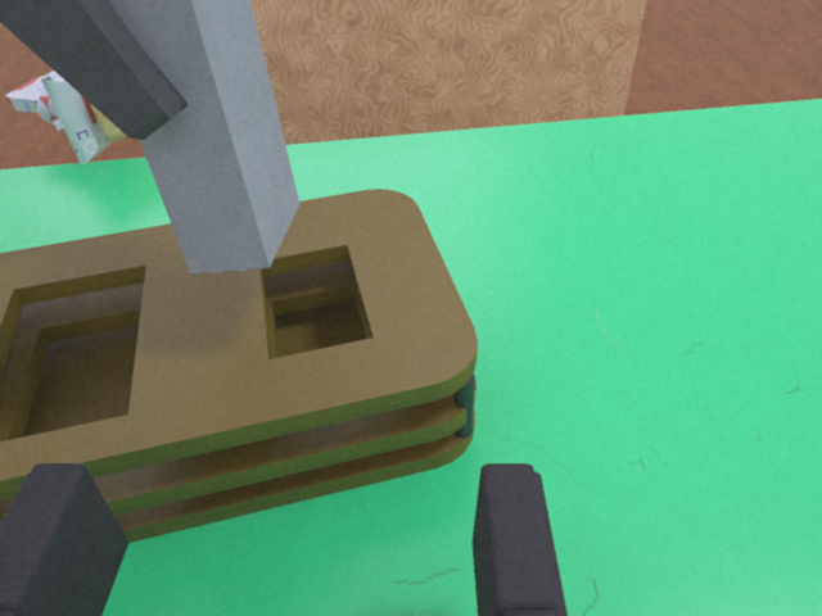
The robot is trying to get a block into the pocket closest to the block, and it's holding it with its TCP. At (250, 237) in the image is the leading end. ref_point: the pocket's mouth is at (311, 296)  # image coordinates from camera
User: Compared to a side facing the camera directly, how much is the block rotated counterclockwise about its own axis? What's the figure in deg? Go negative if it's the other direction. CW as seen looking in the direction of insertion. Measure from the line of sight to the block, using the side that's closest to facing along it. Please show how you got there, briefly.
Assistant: Across its leading end, its midline runs from (214, 240) to (286, 234)
Square to the camera, that would run from (212, 247) to (287, 227)
So it's rolled about 23° clockwise
Final answer: -23

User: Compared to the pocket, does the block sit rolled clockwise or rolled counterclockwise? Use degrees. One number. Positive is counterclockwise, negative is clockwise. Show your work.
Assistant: Across its leading end, its midline runs from (214, 240) to (286, 234)
Matched to the pocket, that would run from (212, 245) to (287, 229)
So it's rolled about 16° clockwise
Final answer: -16

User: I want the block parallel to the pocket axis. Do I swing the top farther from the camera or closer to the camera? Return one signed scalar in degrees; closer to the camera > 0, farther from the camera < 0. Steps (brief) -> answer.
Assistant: Leading end at (250, 237)
30 mm back along its center line: (211, 110)
If it were straight, that would be at (216, 118)
The difference has a component of 10.0 px farther from the camera
At about 2.04 px/mm, that's 10.0 / 2.04 = 4.9 mm
Its top leans asin(4.9 / 30) = 9° that way, so its leading end points closer to the camera
Final answer: 9

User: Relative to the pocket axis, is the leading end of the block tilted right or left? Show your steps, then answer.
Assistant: Leading end at (250, 237)
30 mm back along its center line: (211, 110)
If it were straight, that would be at (216, 118)
The difference has a component of 4.0 px left
At about 4.98 px/mm, that's 4.0 / 4.98 = 0.8 mm
Its top leans asin(0.8 / 30) = 2° that way, so its leading end points right
Final answer: Right

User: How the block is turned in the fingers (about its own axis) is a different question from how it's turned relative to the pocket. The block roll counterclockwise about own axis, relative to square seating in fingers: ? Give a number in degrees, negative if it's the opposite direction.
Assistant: 0
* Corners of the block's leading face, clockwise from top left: (233, 211), (300, 205), (270, 268), (190, 275)
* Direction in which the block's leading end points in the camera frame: [0.12, 0.82, 0.56]
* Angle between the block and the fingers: 26°
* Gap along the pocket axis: 21.9 mm
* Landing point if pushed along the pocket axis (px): (269, 304)
